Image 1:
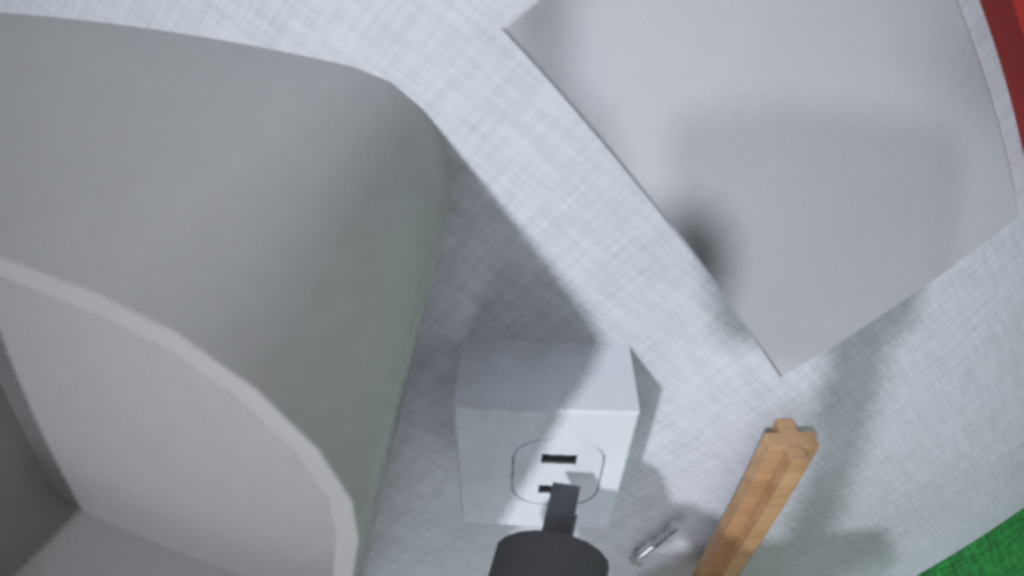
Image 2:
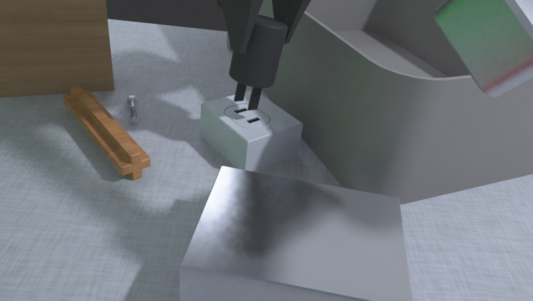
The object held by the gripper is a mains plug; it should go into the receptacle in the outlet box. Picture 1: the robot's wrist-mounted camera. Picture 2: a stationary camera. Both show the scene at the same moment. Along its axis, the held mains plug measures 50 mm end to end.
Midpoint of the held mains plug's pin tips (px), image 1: [565, 499]
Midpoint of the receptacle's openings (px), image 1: [556, 474]
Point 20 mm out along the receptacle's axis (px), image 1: [556, 545]
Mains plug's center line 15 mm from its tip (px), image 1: [553, 554]
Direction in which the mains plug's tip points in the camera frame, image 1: [0.23, -0.58, 0.78]
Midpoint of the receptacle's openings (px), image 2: [247, 115]
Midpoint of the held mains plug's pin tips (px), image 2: [245, 105]
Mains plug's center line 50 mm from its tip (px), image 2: [264, 19]
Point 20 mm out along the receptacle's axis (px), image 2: [249, 85]
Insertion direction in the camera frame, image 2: [-0.10, 0.82, 0.56]
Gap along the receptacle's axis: 0.73 cm
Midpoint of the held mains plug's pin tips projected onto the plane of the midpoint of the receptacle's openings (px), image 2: [244, 116]
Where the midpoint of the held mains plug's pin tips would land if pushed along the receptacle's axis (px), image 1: [565, 475]
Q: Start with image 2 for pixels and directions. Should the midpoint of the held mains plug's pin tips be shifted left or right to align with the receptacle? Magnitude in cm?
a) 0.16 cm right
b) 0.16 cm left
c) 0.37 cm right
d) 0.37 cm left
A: a
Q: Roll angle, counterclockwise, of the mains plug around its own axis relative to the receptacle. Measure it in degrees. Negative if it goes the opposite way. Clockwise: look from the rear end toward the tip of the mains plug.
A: 3
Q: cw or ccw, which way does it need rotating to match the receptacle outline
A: cw
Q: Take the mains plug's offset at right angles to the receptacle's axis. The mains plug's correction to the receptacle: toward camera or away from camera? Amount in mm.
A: Away from camera, 1.4 mm.
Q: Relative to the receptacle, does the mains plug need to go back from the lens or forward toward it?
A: Back from the lens, 1.4 mm.
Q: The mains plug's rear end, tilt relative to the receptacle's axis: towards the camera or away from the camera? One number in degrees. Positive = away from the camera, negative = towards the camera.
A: 8
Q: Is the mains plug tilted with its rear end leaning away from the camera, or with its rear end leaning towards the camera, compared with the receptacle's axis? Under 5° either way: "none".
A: Away
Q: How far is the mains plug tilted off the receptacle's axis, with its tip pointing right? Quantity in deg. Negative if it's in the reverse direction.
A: -7
